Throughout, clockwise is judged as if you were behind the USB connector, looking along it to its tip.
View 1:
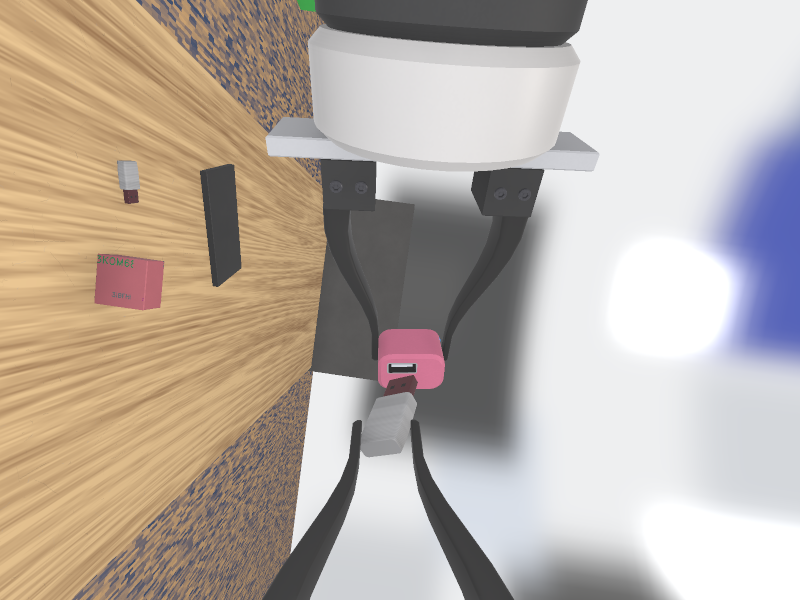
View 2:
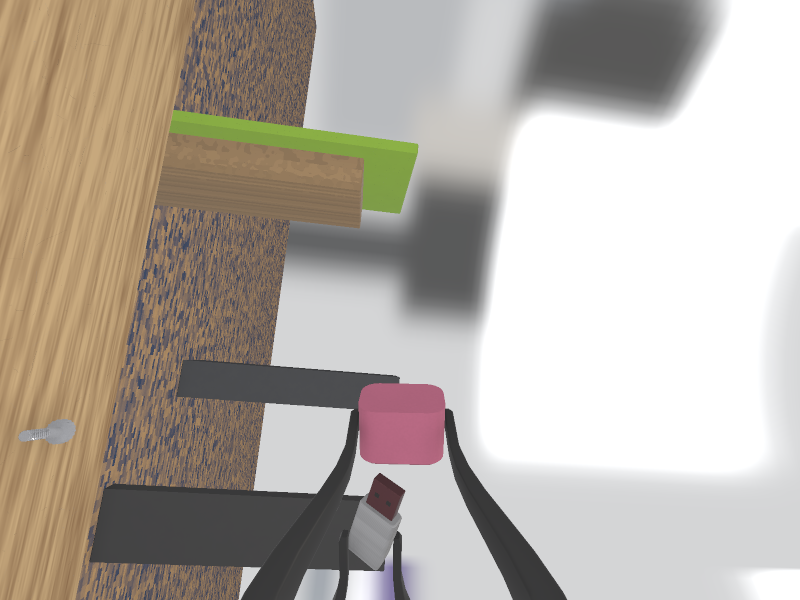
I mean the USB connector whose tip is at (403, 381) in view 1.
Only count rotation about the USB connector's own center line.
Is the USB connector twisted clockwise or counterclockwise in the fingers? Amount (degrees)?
Counterclockwise, 28°

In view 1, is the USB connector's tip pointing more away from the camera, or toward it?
Away
